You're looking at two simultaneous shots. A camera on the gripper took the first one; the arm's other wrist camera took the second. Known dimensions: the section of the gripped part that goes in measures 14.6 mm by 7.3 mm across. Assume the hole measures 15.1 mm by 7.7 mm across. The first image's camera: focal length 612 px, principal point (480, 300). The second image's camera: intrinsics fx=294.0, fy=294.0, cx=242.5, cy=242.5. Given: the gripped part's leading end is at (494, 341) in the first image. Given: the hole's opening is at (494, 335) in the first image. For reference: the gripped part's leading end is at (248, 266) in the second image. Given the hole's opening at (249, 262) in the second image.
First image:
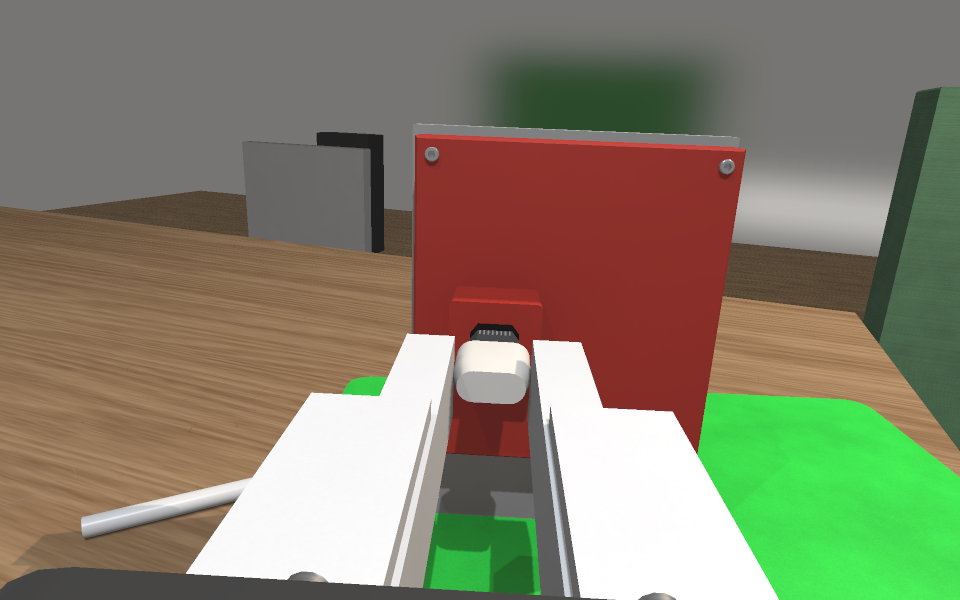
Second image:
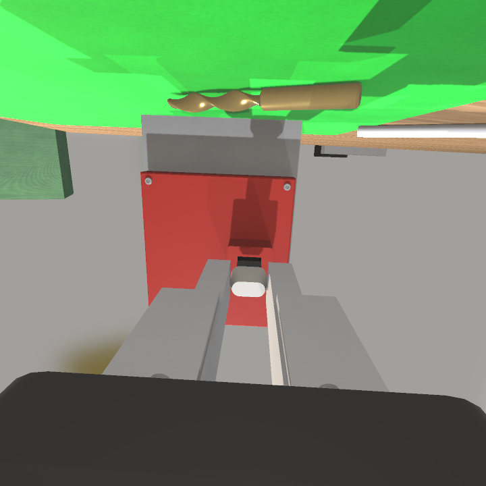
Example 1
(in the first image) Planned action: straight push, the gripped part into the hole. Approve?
Yes. It's lined up and straight, so slide it straight in.
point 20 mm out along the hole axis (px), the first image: (493, 360)
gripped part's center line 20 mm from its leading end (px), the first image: (492, 368)
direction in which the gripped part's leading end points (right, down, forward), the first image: [0.05, -0.28, 0.96]
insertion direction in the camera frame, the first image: [0.04, -0.29, 0.96]
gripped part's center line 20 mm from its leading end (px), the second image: (248, 279)
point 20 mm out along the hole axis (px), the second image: (248, 275)
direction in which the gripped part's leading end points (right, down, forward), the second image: [0.03, -0.29, 0.96]
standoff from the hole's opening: 6 mm
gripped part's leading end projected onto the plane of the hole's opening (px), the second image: (249, 262)
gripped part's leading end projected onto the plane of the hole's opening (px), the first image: (494, 335)
